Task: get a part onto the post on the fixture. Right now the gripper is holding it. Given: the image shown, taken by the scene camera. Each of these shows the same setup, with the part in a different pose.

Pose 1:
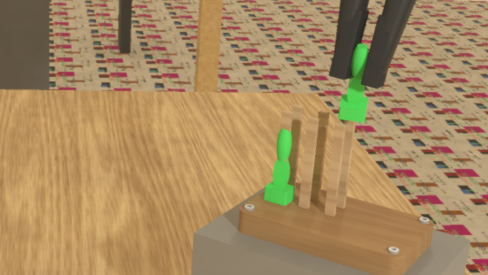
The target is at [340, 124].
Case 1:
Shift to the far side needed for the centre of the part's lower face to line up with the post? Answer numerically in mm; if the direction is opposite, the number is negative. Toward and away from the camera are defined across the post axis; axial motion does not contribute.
+2.2

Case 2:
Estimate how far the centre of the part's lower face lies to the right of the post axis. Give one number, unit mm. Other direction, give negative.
+5.5

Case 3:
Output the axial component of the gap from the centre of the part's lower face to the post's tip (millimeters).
6.6

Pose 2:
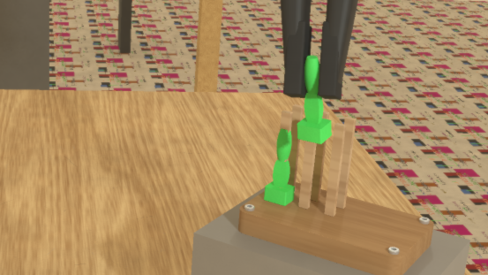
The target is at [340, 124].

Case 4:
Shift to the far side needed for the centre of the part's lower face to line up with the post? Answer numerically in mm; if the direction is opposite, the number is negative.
+31.3

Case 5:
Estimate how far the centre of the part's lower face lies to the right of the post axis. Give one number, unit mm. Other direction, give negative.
-12.2

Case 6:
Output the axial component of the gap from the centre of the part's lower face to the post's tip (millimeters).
2.3

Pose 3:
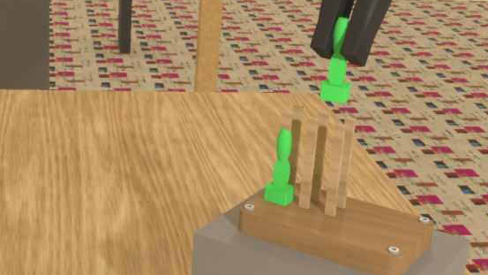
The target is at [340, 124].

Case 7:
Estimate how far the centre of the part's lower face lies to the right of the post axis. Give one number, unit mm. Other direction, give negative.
-4.7

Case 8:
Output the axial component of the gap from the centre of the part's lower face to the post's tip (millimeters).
13.4

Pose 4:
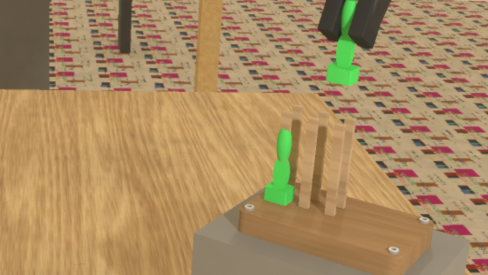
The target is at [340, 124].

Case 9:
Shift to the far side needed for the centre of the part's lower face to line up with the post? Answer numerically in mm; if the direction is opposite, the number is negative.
-1.0

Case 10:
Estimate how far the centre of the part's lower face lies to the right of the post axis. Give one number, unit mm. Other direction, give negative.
-1.9

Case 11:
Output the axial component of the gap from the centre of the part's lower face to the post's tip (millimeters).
22.8

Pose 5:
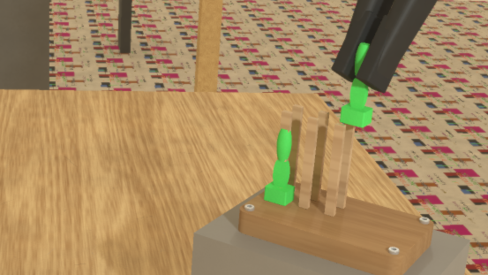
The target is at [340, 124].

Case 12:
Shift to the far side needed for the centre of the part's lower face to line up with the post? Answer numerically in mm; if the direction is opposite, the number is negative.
-4.4

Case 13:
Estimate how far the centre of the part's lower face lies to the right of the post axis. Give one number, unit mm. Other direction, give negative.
+7.6

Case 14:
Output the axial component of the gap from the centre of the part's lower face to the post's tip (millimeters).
0.4

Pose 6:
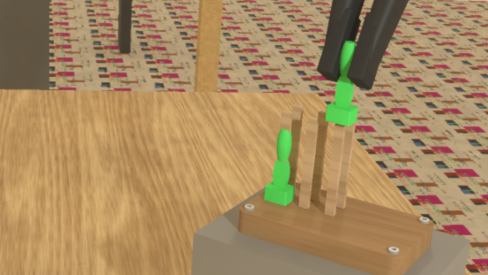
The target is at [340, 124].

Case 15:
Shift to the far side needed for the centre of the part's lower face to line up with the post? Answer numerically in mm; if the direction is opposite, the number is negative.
0.0

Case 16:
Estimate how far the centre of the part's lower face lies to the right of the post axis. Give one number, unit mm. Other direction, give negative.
0.0

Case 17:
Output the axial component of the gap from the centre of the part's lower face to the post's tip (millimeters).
1.7

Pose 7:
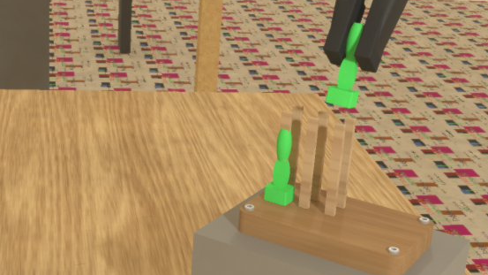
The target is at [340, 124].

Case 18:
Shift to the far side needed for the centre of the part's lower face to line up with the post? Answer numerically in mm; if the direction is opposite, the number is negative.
+3.1

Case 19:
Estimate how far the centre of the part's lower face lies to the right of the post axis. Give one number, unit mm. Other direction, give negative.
-1.2

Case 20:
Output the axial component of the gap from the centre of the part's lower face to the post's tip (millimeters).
11.6

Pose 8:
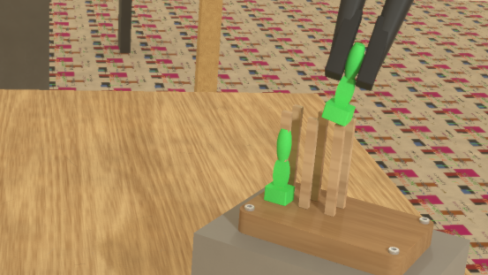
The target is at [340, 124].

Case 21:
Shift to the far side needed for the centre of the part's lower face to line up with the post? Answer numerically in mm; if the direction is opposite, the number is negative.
-1.0

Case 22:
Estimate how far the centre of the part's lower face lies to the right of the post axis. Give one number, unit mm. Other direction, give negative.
-2.5

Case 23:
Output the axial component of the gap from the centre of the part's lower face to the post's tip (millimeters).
2.3
